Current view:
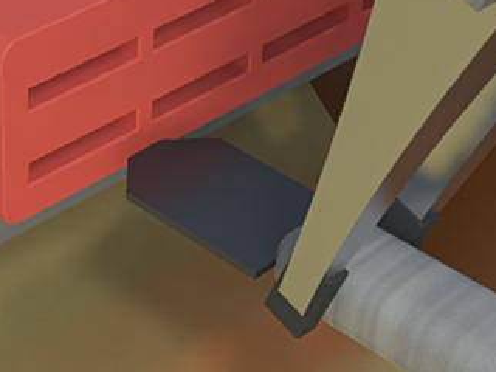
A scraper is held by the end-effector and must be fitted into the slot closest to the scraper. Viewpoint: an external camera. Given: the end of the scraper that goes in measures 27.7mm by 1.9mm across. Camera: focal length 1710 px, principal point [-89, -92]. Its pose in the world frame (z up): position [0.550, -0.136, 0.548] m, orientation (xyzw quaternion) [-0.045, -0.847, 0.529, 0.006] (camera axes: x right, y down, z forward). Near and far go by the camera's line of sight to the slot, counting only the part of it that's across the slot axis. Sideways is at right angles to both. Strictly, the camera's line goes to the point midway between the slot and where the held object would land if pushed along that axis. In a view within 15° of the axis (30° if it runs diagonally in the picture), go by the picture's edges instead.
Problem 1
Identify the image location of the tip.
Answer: [144, 150]

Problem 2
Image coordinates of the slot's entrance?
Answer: [85, 146]

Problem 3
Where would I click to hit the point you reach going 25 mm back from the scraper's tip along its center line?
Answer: [238, 206]

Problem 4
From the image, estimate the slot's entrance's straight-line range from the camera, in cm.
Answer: 36.6 cm

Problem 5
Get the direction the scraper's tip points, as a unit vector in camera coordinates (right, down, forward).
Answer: [-0.64, -0.34, 0.69]

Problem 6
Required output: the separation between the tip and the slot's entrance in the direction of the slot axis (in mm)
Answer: 12.7

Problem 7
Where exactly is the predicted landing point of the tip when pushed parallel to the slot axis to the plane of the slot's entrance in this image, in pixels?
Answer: [101, 124]

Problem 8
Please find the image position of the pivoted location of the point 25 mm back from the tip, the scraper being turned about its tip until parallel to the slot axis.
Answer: [235, 204]

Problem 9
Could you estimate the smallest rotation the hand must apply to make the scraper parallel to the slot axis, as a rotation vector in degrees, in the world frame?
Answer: [1, 1, -2]

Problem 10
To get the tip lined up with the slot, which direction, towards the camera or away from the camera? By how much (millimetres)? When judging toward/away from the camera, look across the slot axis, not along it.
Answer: 0.7 mm towards

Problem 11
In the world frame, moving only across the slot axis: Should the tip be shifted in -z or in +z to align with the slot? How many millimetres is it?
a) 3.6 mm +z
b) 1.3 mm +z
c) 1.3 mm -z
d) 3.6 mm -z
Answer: d

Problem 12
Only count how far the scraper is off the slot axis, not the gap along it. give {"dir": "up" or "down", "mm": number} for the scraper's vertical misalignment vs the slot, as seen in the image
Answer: {"dir": "up", "mm": 5.7}

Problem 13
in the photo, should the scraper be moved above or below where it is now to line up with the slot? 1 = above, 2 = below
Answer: 2

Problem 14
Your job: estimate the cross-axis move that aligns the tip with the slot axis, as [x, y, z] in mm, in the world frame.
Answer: [3.7, 2.5, -3.6]

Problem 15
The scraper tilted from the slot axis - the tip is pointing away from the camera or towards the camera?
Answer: towards

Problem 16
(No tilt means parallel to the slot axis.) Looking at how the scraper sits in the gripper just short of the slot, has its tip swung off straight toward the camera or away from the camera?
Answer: Its tip has swung 2.2° toward the camera.
